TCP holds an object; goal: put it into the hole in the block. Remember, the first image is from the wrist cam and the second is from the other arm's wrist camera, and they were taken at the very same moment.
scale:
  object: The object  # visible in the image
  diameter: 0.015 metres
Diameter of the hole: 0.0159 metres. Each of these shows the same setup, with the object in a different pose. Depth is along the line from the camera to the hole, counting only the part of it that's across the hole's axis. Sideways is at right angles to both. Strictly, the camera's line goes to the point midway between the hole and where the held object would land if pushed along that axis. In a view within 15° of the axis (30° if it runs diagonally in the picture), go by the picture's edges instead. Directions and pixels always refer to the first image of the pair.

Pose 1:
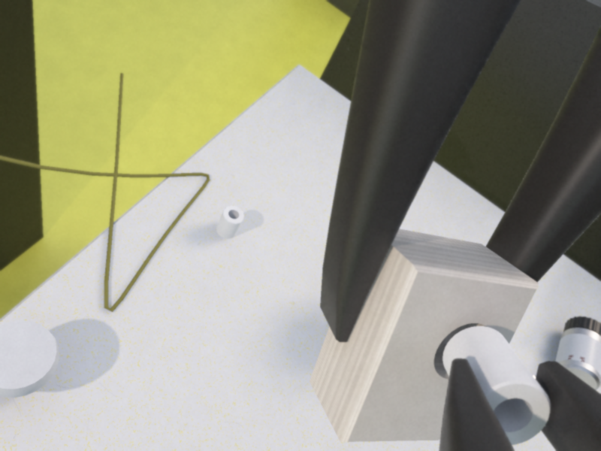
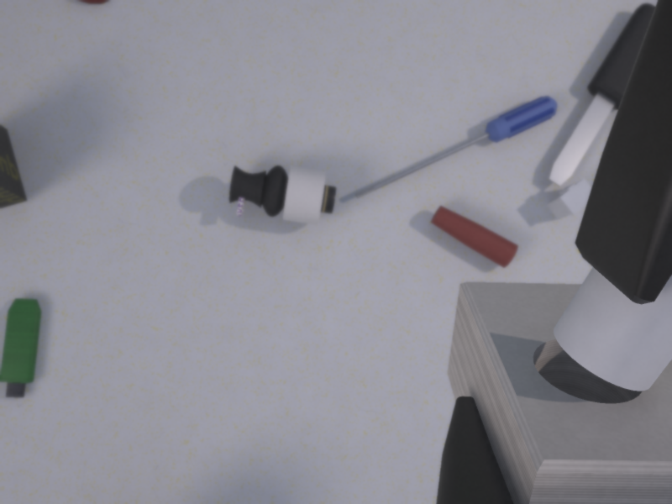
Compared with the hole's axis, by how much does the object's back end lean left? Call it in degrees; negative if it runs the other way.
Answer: +9
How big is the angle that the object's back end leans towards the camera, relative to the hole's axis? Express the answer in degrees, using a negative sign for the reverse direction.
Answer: +16
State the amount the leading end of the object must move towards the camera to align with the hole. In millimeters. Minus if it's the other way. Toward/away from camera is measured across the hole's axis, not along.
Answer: -1.4
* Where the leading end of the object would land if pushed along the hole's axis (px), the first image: (465,344)
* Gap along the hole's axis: 4.0 mm

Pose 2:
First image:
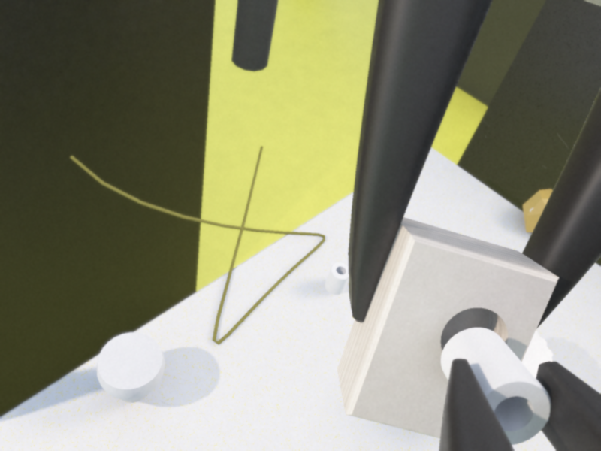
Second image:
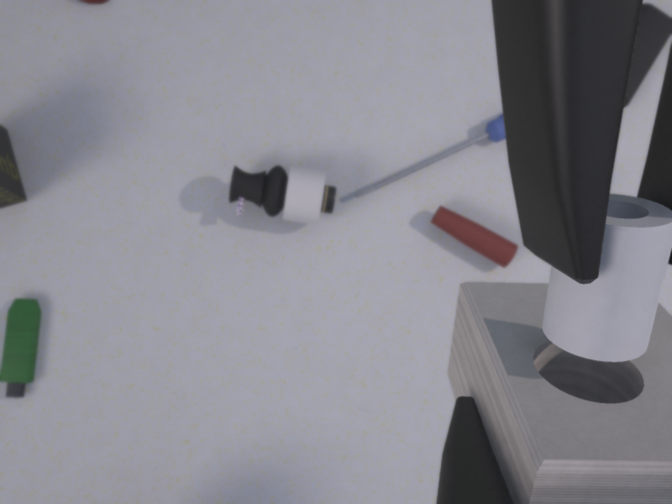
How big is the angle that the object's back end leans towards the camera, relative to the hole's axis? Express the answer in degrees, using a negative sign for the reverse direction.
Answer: -3
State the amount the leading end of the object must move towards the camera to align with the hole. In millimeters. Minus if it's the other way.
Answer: +0.7
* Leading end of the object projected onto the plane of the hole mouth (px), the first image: (466,347)
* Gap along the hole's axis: 4.7 mm

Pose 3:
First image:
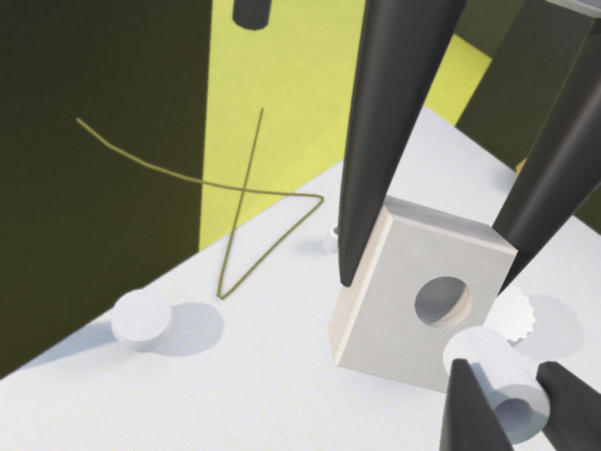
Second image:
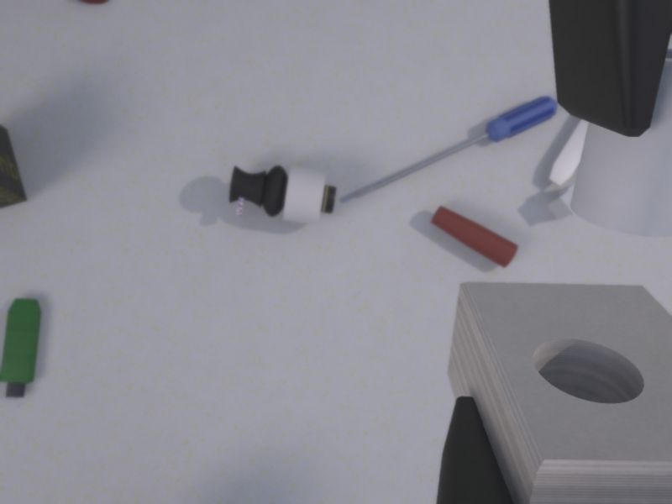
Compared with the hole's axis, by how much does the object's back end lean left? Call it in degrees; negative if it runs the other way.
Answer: 0
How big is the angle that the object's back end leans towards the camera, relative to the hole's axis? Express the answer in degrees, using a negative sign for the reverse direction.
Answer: 0
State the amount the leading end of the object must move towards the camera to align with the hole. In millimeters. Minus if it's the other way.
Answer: 0.0
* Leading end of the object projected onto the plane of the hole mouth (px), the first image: (443,303)
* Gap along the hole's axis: 25.6 mm

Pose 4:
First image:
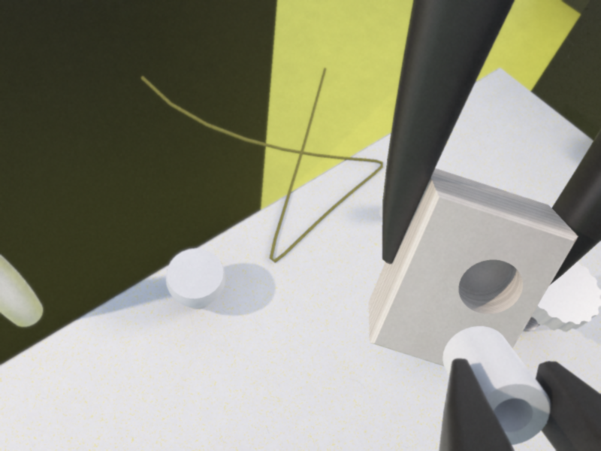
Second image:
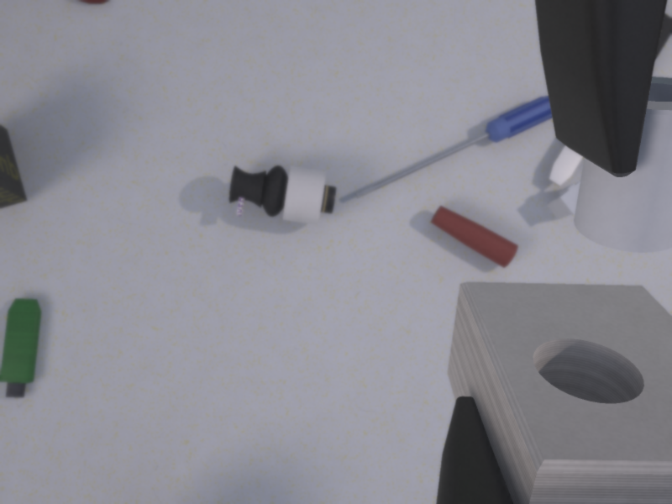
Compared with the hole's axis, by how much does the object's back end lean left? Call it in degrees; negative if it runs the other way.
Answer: -9
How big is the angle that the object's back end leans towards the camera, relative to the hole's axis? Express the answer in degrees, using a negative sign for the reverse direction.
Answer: +1
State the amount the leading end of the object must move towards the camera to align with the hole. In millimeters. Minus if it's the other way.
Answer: +2.9
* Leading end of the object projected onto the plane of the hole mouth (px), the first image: (460,307)
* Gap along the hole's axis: 20.4 mm

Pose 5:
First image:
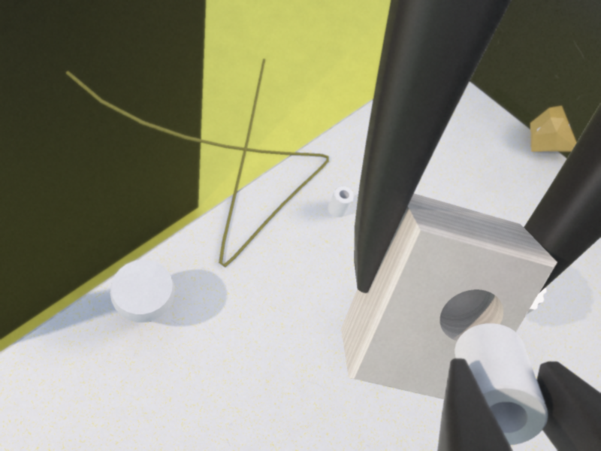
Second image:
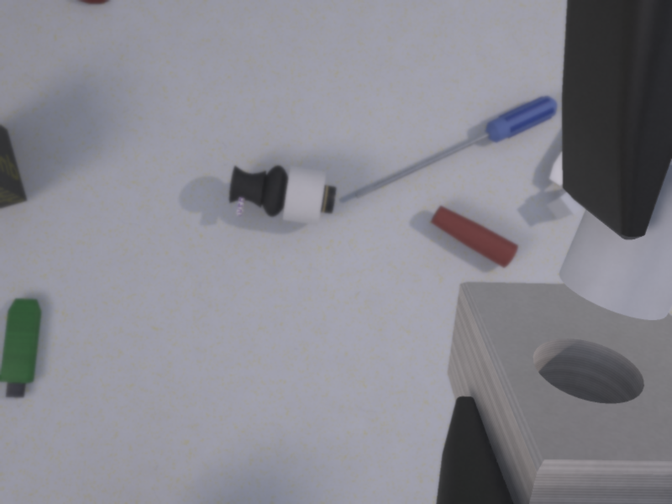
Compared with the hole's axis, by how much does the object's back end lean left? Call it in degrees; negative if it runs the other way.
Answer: +9
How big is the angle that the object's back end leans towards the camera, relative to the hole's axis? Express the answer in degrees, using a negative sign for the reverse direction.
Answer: +7
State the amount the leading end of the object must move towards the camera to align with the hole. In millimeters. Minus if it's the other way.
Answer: -0.4
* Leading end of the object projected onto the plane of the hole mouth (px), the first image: (470,315)
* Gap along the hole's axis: 13.7 mm
